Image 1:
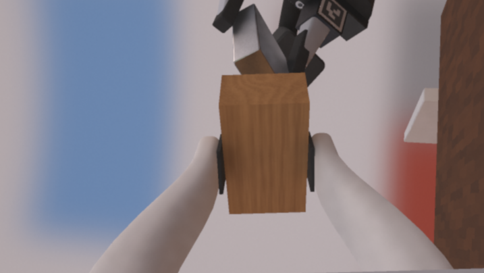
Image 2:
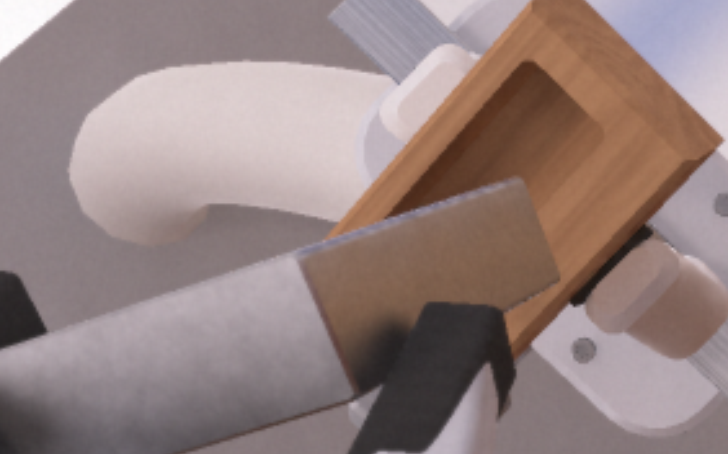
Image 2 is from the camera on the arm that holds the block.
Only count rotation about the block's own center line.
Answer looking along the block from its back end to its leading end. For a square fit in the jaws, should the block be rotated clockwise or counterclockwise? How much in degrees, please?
clockwise, 21.4°
